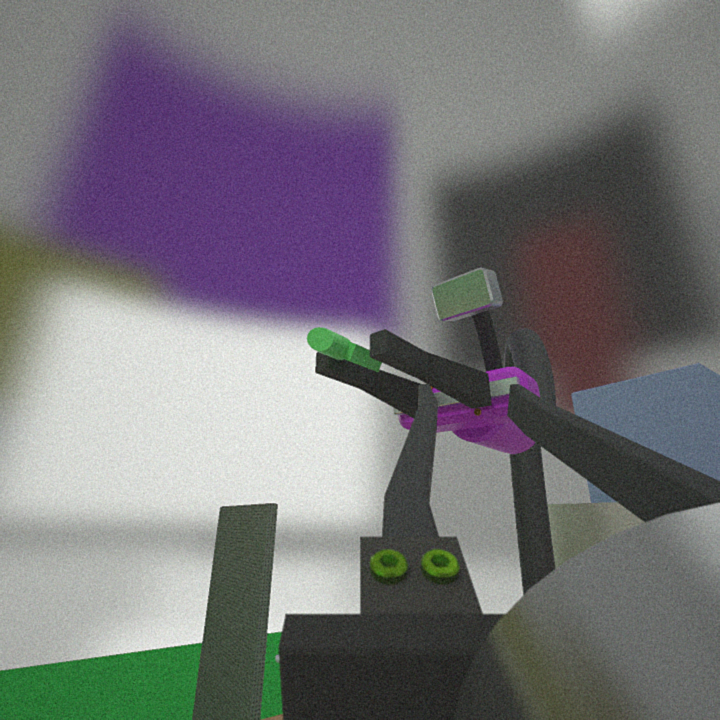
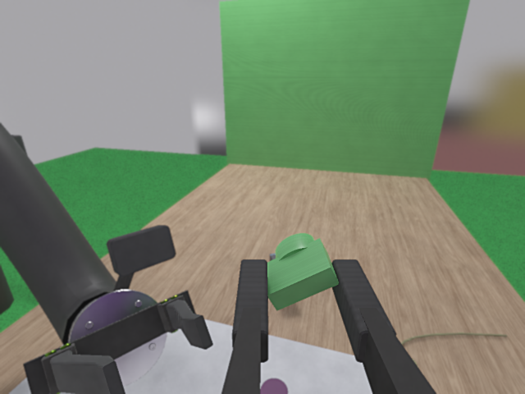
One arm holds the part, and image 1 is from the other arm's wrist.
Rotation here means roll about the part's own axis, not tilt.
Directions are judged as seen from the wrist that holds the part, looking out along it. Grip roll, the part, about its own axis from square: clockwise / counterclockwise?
counterclockwise
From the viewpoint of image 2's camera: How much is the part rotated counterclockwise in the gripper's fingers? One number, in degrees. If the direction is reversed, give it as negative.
+28.6
